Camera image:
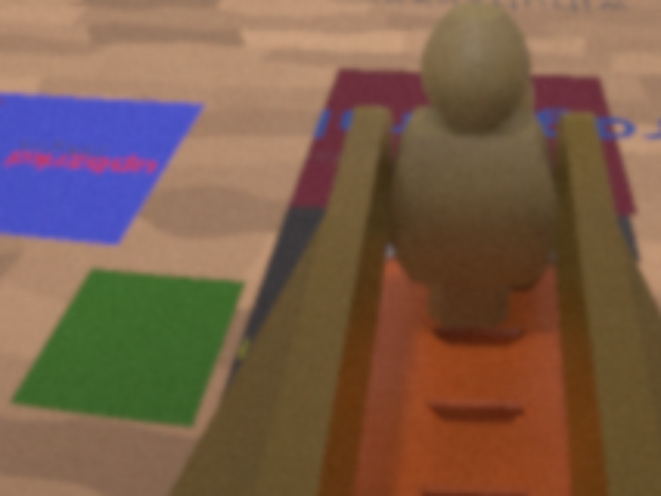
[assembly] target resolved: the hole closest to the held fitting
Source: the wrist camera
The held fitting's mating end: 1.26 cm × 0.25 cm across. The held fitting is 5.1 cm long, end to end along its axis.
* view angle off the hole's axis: 53 degrees
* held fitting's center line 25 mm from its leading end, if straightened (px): (472, 183)
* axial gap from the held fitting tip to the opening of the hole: 1.3 mm
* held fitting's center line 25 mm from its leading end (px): (472, 183)
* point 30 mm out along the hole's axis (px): (484, 167)

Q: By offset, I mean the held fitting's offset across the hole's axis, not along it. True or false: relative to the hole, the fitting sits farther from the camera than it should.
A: True

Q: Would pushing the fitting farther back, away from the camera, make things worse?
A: Yes

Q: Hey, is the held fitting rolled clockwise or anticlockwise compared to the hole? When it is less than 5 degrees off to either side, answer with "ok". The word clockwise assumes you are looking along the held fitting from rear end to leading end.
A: ok
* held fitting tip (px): (468, 322)
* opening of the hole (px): (478, 337)
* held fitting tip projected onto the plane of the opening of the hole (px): (468, 329)
